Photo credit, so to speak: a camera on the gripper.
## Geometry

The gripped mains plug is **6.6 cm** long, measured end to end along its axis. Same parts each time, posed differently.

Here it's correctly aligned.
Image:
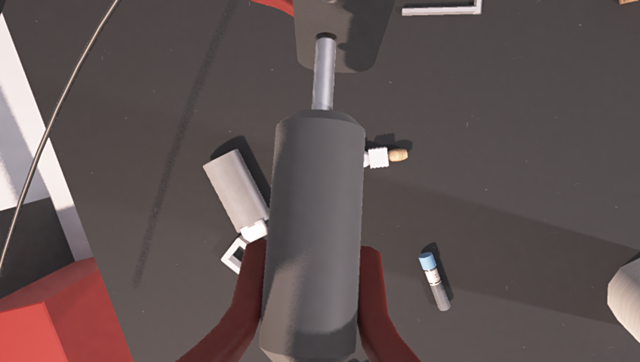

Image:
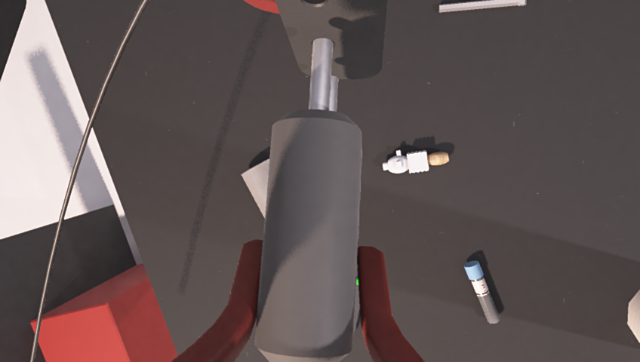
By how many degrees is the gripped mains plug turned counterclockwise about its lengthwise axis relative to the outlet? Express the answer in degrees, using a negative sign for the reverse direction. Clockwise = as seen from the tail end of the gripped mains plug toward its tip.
0

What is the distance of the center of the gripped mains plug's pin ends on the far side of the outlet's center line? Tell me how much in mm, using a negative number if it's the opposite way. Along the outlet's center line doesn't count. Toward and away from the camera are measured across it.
7

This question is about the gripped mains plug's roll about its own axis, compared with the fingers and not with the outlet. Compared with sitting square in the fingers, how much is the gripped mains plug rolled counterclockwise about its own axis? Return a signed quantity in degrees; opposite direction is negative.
7

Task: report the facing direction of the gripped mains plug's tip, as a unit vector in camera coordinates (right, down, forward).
[0.06, -0.99, 0.16]

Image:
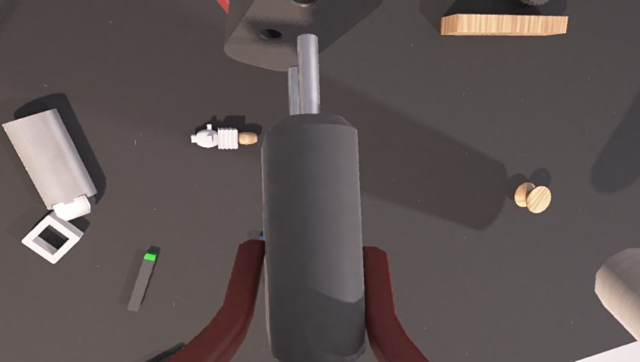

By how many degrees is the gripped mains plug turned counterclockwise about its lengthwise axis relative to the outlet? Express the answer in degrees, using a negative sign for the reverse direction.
17

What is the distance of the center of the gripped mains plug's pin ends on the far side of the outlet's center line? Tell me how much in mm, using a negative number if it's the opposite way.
1

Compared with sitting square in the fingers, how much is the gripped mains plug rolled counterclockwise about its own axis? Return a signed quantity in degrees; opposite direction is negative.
-10

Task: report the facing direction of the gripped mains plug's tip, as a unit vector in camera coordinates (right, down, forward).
[-0.04, -1.00, 0.07]

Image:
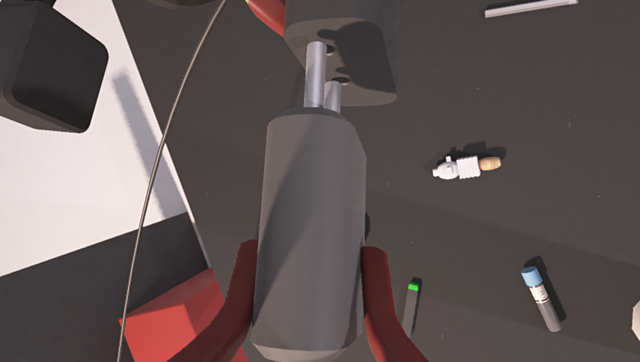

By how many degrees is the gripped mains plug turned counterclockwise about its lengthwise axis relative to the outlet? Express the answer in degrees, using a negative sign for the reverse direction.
-2

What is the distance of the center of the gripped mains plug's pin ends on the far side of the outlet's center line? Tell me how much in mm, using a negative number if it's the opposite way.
-8

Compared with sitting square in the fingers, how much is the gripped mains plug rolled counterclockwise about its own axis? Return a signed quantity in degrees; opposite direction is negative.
14

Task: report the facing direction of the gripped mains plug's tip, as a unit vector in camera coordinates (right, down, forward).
[0.05, -0.97, 0.22]

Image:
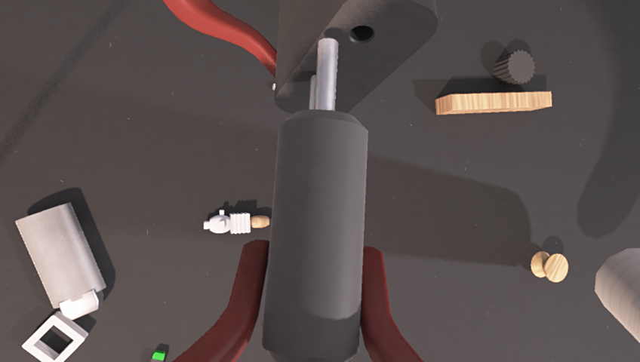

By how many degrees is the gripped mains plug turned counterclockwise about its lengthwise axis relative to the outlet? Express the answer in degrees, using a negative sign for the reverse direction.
20

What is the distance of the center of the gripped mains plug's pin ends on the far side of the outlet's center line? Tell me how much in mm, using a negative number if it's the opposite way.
-2

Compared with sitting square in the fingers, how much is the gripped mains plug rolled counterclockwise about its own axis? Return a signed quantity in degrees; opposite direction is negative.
-5

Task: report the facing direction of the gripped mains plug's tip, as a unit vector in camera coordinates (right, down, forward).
[0.06, -0.99, 0.16]

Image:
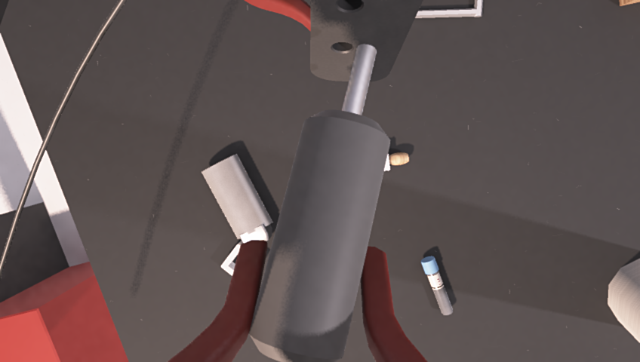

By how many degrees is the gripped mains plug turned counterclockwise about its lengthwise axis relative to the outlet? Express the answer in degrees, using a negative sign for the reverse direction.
1

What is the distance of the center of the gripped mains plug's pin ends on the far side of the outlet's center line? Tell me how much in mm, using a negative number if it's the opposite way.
5

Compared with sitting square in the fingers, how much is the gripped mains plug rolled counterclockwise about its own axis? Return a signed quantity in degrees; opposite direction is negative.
0

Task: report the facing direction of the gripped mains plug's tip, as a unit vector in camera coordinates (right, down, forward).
[0.24, -0.96, 0.18]

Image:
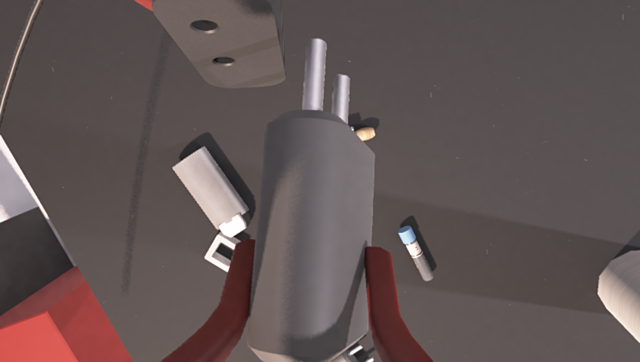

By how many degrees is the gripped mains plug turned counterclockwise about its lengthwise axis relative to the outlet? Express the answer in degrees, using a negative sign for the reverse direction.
21

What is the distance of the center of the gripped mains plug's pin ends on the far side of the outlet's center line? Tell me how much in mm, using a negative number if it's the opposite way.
1

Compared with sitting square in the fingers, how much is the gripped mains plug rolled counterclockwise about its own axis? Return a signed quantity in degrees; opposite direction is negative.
21

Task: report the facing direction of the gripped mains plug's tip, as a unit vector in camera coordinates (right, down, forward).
[0.06, -0.99, 0.16]
